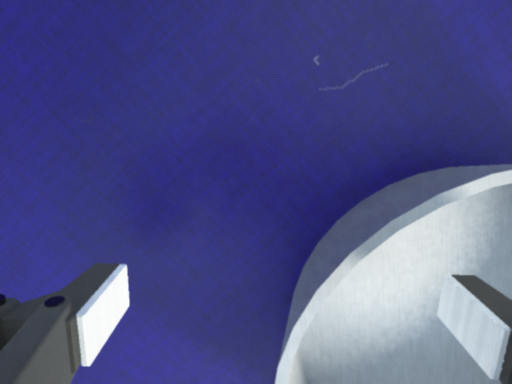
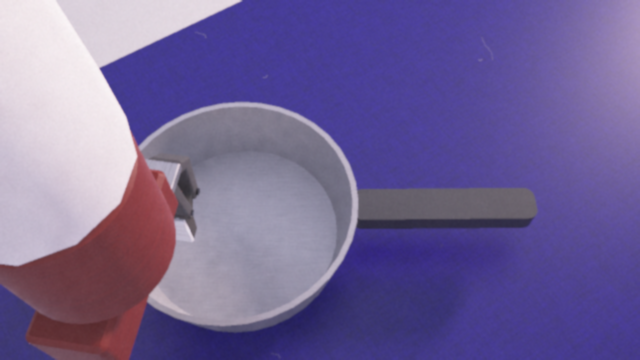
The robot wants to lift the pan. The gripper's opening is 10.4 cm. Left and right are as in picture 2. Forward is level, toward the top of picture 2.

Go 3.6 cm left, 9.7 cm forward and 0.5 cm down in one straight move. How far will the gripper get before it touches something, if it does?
About 4.9 cm
